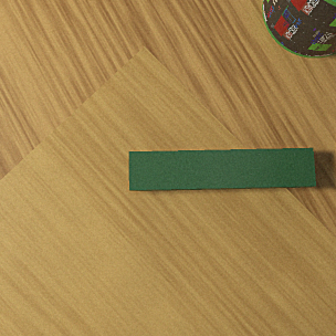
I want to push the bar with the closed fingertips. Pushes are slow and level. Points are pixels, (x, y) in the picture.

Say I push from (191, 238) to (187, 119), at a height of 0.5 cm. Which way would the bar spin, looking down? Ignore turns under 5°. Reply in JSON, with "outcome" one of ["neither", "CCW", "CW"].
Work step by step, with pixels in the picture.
In the picture, it goes mostly up.
The center of mass is at (220, 169).
The push's line passes left of the center of mass.
Pushing up, left of the center of mass, turns it clockwise.
Answer: {"outcome": "CW"}
